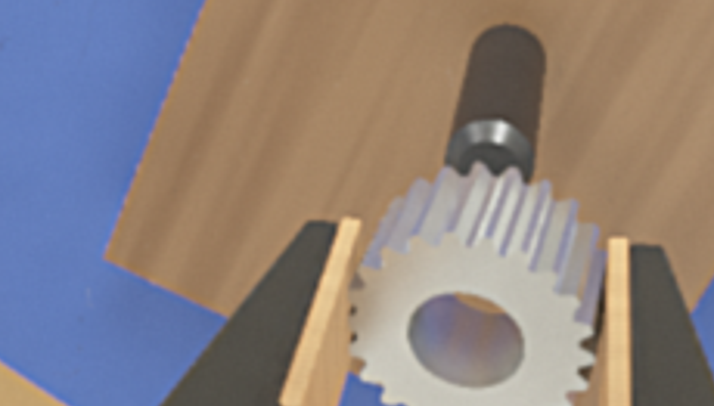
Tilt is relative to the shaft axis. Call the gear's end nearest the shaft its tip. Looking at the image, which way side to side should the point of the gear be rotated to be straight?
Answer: Left

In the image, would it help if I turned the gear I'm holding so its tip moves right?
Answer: No

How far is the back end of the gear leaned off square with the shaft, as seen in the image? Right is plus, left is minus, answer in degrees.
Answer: -7°

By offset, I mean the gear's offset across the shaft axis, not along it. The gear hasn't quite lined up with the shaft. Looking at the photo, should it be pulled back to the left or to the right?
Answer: It should be pulled back to the left.

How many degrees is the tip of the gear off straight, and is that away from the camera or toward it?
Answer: 5°, toward the camera

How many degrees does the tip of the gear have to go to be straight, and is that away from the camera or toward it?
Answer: 5°, away from the camera

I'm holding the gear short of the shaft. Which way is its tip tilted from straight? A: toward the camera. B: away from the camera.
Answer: A

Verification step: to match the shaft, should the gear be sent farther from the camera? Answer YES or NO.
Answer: NO

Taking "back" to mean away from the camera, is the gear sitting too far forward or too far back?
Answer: too far back
